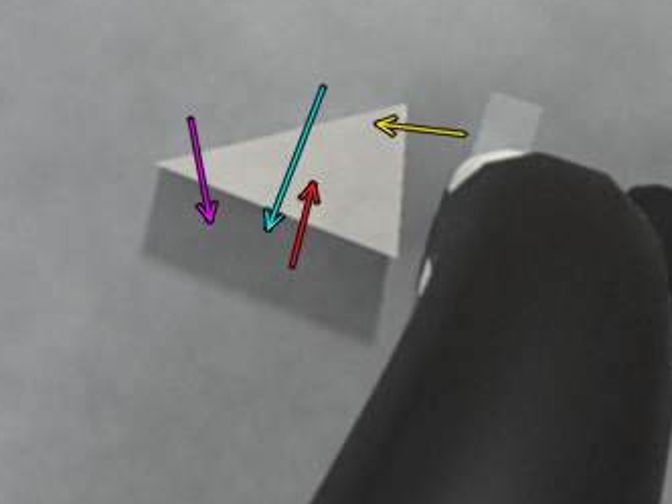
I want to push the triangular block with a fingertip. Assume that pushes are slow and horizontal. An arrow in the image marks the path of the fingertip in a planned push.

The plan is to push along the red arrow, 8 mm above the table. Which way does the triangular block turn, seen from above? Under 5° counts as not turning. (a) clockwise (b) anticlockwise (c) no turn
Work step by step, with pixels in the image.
The push goes from (292, 266) to (313, 184).
In the image, it goes mostly up.
The center of mass is at (317, 175).
The push's line passes through the center of mass.
Pushing up, through the center of mass, slides it with almost no turn.
Answer: c
